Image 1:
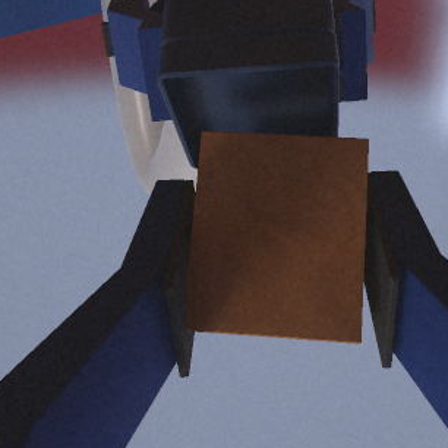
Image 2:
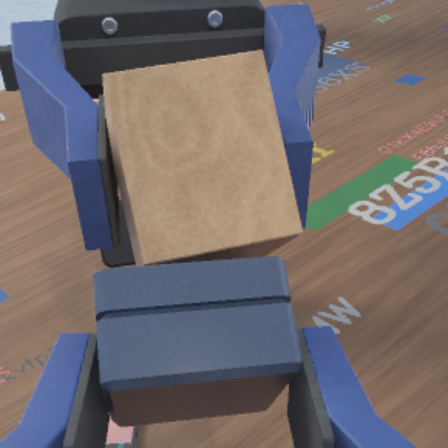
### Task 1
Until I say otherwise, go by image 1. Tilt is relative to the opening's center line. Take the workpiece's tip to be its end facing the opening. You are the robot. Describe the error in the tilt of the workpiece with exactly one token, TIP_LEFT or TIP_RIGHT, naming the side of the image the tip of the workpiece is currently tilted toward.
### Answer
TIP_RIGHT
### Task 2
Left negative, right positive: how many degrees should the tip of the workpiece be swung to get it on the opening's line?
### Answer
-6.1°
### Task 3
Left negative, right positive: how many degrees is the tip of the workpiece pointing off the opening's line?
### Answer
6.1°
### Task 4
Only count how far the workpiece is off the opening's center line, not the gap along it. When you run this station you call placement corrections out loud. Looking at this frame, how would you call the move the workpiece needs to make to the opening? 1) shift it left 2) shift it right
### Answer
1
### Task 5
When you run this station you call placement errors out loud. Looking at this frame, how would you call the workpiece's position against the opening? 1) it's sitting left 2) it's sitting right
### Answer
2
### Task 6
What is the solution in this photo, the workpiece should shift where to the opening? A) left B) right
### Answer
A
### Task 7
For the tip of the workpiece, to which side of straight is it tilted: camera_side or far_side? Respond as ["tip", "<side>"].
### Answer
["tip", "camera_side"]
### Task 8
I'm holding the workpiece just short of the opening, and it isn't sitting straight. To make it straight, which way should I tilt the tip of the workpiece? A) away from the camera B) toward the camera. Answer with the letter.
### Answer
A
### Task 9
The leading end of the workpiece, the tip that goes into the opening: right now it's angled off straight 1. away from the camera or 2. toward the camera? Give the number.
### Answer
2
